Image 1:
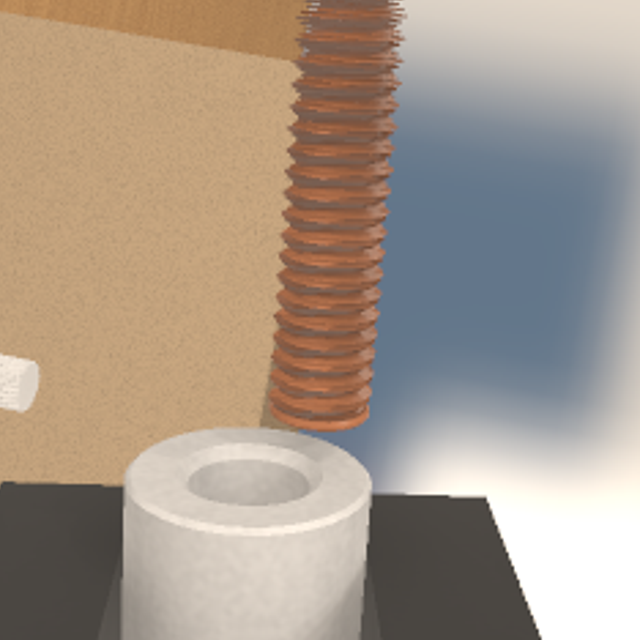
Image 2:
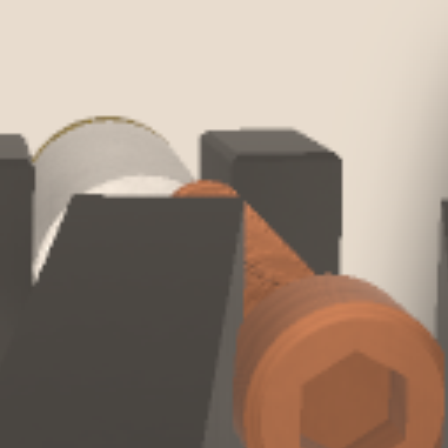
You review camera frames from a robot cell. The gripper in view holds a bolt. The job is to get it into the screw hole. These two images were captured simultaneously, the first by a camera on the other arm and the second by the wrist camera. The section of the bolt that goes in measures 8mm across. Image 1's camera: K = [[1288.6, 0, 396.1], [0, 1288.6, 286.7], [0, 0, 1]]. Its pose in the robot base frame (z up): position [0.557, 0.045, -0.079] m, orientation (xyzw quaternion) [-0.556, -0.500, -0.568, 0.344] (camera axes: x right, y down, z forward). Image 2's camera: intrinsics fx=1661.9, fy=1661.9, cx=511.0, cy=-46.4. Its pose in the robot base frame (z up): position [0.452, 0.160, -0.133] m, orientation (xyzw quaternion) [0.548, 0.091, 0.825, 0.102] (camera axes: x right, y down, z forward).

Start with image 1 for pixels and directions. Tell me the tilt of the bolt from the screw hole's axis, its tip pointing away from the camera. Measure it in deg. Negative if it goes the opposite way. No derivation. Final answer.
0

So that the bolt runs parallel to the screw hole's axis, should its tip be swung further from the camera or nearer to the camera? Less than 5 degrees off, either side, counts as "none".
none

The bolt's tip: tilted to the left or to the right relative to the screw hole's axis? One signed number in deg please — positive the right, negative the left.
-1
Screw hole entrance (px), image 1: (249, 473)
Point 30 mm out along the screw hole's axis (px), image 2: (182, 373)
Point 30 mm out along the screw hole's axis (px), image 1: (269, 59)
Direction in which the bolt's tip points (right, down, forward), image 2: [-0.33, -0.04, 0.94]
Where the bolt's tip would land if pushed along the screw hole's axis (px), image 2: (197, 216)
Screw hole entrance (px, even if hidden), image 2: (139, 276)

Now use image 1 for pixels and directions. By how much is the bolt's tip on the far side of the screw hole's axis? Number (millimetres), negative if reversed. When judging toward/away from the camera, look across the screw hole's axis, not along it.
5.3

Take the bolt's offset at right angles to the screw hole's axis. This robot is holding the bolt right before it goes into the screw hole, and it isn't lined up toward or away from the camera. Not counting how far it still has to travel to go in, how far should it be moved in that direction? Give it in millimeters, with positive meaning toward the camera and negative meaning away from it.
+5.3 mm
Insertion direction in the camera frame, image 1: [-0.08, 0.96, 0.28]
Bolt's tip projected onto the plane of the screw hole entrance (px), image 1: (316, 446)
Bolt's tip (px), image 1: (318, 413)
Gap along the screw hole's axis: 2.8 mm
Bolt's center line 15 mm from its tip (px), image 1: (334, 223)
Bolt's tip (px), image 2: (201, 222)

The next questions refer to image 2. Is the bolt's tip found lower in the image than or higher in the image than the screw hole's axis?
Higher

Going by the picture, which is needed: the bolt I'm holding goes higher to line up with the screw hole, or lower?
lower

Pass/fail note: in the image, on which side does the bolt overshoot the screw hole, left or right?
Right
